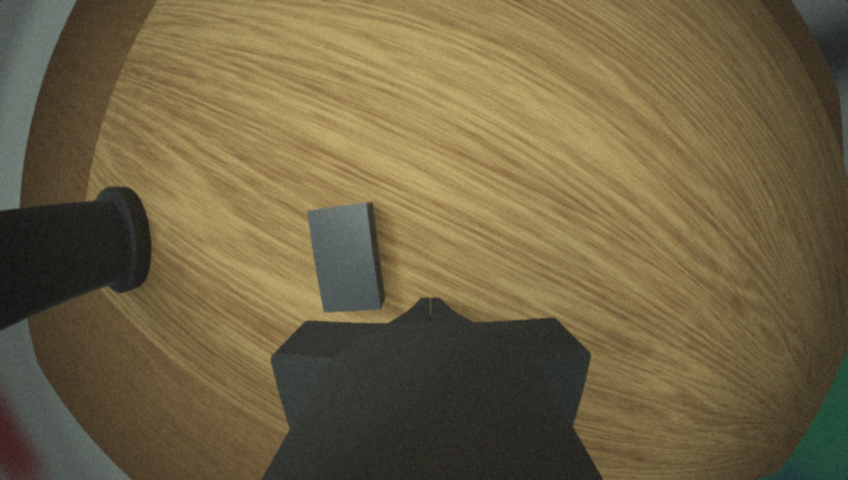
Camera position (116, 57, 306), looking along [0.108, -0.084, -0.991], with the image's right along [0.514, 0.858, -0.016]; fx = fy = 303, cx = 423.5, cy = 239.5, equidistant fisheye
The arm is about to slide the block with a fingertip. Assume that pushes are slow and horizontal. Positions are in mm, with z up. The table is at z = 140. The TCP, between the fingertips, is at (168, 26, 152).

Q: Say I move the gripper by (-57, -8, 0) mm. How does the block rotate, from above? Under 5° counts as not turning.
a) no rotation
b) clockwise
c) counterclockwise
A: c

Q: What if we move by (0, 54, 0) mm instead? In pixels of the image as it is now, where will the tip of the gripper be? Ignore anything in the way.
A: (517, 261)

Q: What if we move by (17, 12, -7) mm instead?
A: (463, 322)

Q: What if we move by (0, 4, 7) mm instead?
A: (437, 313)

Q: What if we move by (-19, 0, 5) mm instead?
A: (411, 286)

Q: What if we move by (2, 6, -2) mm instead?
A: (441, 308)
